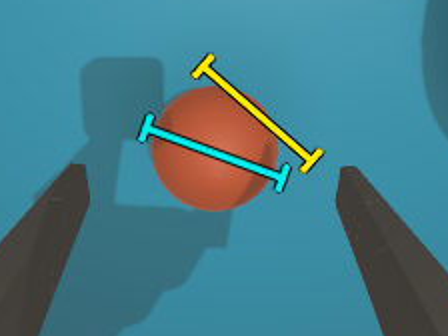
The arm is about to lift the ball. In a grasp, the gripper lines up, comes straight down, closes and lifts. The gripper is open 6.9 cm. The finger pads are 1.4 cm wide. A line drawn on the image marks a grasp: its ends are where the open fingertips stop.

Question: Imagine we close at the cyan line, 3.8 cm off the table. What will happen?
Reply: It's held firmly, and lifts cleanly.
